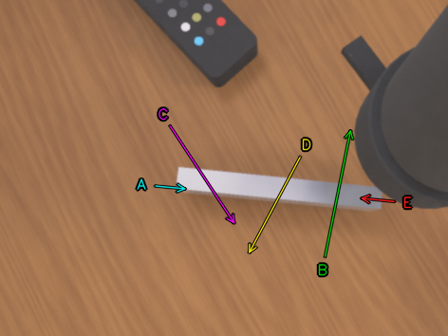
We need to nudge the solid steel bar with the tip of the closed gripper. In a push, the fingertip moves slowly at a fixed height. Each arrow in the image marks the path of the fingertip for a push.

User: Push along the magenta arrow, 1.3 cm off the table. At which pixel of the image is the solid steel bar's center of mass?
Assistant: (278, 190)

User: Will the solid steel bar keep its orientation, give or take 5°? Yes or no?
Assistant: No
